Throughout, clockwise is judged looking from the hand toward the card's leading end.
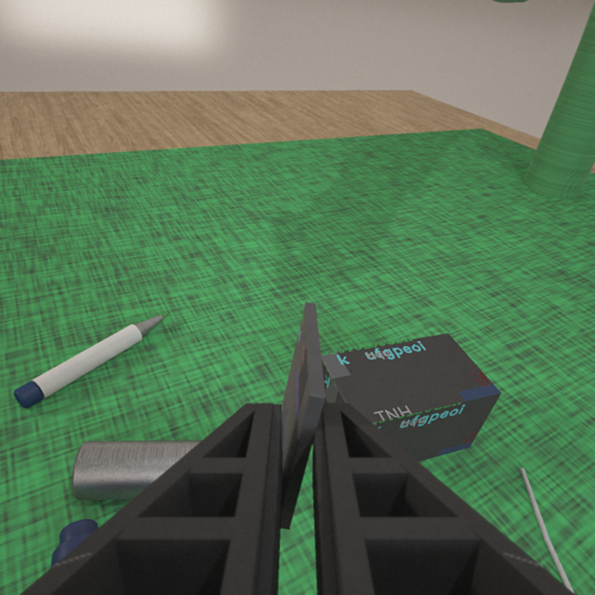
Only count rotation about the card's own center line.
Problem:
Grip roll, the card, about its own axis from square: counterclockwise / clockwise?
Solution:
Clockwise
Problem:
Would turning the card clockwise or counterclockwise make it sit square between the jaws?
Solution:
Counterclockwise
